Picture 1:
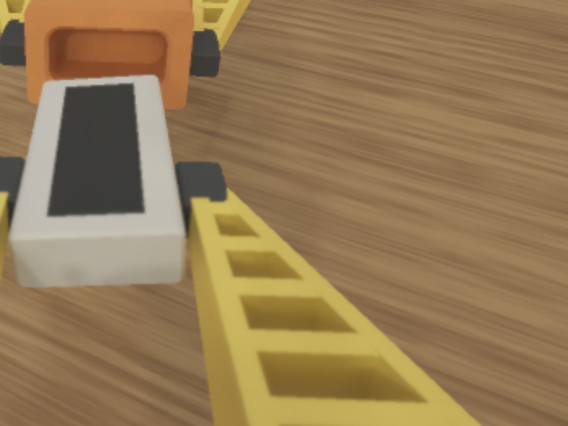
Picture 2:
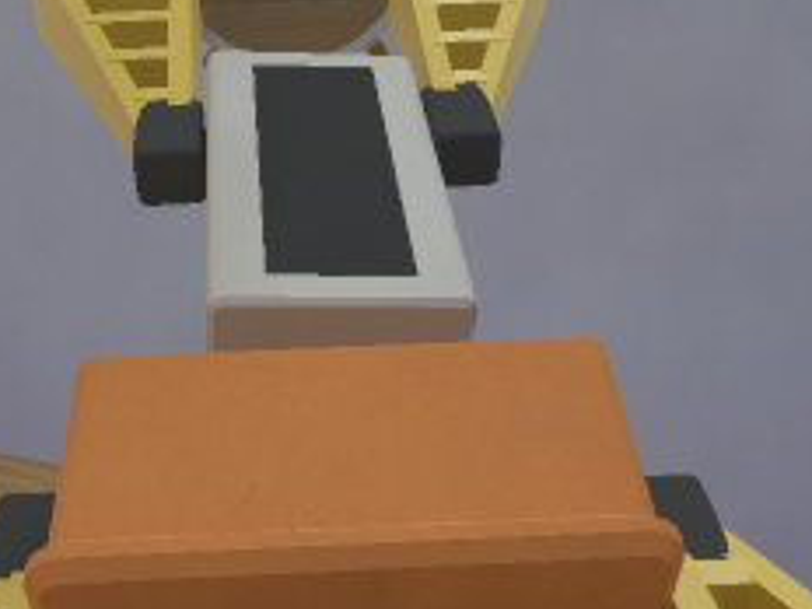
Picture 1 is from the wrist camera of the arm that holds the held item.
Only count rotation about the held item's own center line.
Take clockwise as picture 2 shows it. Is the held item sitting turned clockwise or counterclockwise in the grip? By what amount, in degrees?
5° clockwise

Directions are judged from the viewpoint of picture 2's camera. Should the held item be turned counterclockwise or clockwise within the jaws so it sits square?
counterclockwise

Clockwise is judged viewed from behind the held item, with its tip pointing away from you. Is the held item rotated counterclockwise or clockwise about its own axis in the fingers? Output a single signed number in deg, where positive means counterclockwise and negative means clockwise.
5
